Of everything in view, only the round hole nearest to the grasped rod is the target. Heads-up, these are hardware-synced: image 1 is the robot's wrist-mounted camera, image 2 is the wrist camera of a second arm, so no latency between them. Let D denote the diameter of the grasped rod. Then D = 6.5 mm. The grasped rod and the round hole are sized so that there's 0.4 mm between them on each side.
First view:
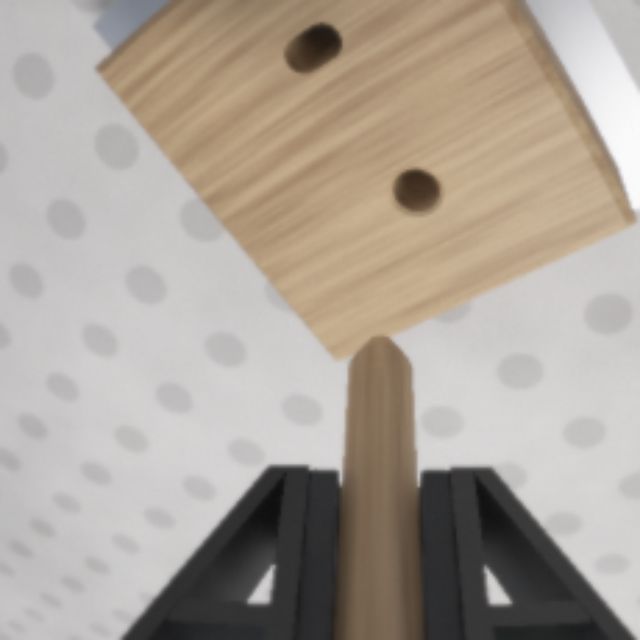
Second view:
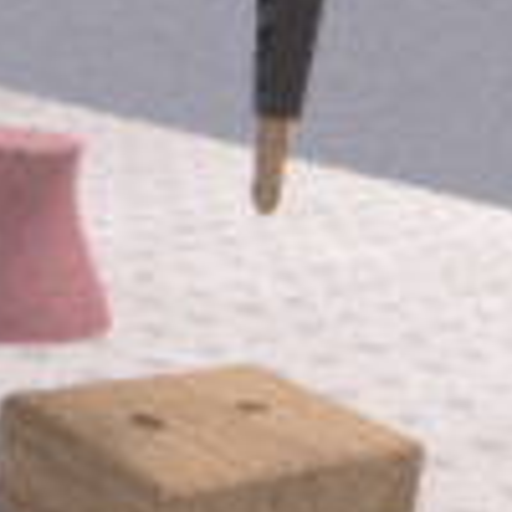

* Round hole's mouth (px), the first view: (415, 192)
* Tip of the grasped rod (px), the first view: (380, 347)
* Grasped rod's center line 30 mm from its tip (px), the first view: (379, 591)
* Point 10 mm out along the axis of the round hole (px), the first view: (408, 221)
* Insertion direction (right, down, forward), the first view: [0.14, -0.62, 0.77]
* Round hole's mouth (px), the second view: (251, 406)
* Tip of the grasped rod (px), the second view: (264, 215)
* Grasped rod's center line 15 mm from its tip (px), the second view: (271, 144)
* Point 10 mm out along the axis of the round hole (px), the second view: (256, 362)
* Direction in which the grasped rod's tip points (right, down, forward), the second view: [-0.10, 0.99, 0.07]
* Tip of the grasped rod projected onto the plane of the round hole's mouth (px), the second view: (242, 404)
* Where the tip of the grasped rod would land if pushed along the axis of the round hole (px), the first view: (422, 181)

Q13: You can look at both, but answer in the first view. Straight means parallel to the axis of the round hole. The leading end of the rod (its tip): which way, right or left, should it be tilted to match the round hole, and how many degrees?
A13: Right, 8°

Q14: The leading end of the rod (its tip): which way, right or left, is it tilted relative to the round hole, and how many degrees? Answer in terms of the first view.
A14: Left, 8°

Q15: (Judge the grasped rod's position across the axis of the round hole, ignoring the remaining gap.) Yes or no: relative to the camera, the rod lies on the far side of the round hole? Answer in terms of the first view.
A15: No

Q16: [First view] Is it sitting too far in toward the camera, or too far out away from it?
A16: Too far in toward the camera
